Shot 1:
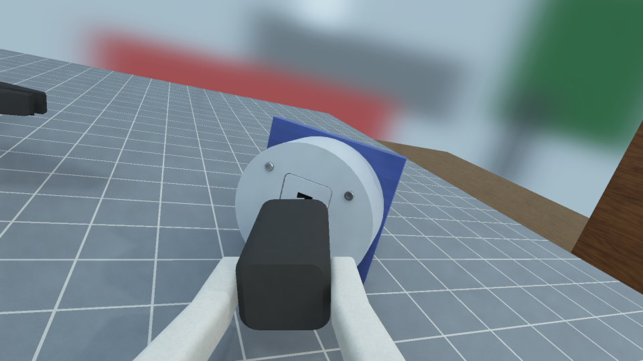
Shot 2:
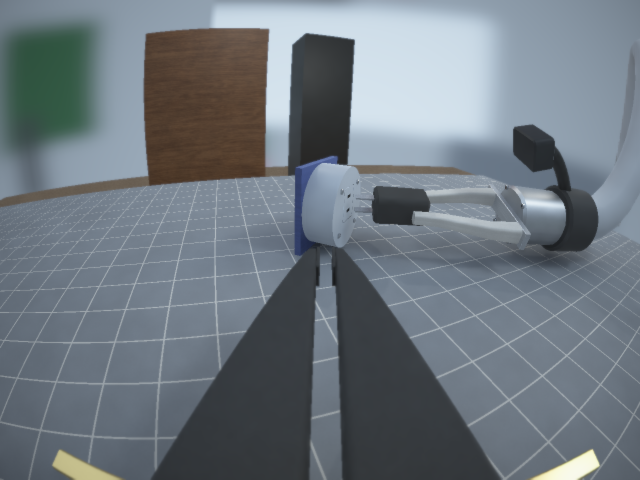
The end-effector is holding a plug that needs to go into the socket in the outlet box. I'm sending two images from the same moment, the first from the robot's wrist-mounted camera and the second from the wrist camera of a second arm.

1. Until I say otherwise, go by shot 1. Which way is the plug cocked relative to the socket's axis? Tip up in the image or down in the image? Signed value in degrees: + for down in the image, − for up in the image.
-4
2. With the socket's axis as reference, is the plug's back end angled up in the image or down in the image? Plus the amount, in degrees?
down, 4°
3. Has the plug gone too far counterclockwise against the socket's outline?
Yes
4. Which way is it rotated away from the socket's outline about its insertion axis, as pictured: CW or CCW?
CCW
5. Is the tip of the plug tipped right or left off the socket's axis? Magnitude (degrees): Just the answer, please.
left, 20°
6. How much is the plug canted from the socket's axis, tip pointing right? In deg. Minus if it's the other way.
-20
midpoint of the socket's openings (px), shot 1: [301, 209]
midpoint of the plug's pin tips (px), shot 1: [297, 212]
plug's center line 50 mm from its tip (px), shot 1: [287, 274]
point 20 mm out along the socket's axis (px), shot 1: [282, 223]
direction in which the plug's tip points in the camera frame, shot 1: [0.00, -0.31, 0.95]
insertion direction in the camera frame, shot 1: [0.34, -0.22, 0.91]
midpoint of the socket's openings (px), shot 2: [348, 203]
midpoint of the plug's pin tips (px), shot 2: [355, 203]
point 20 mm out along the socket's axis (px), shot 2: [371, 207]
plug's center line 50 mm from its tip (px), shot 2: [412, 206]
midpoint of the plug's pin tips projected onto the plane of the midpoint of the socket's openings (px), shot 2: [348, 202]
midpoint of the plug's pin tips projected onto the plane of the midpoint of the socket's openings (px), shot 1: [302, 208]
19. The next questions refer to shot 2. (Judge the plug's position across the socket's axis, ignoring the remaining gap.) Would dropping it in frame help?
Yes
